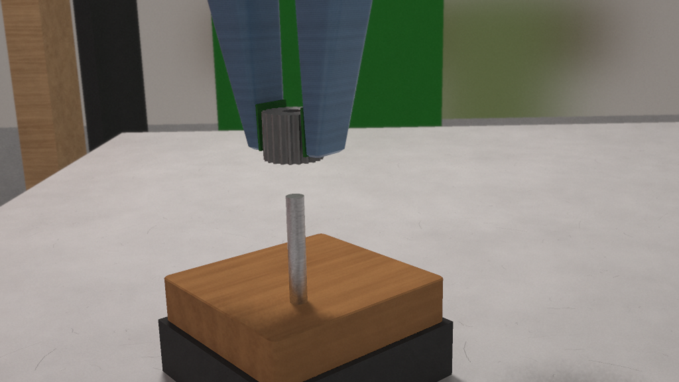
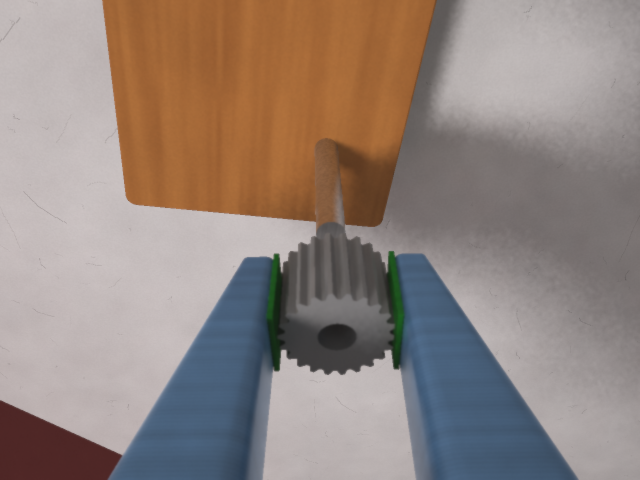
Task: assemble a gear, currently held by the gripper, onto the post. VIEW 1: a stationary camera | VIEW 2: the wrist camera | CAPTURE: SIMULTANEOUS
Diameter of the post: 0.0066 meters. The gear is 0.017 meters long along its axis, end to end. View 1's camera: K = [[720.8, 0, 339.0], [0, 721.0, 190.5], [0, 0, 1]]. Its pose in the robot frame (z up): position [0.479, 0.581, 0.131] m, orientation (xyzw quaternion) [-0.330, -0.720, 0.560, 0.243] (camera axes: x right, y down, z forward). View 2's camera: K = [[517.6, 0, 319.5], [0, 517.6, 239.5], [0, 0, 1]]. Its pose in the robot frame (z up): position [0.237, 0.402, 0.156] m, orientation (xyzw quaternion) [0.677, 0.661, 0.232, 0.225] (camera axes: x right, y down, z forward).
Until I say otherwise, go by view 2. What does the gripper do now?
It's lined up and straight, so slide it straight on.
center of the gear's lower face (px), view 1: [293, 158]
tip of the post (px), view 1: [294, 195]
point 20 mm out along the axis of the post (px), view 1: [292, 140]
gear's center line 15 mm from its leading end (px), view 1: [292, 115]
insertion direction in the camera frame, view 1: [0.02, 0.97, 0.25]
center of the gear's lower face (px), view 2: [333, 274]
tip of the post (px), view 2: [330, 233]
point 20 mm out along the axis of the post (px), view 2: [334, 297]
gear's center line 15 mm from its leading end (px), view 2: [336, 330]
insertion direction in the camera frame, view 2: [-0.02, -0.61, 0.79]
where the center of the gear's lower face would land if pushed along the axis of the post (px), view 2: [331, 233]
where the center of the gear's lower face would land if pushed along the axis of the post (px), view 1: [295, 196]
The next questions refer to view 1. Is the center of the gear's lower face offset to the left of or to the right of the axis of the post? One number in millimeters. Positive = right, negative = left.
0.1
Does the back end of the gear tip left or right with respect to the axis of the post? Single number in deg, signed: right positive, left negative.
0
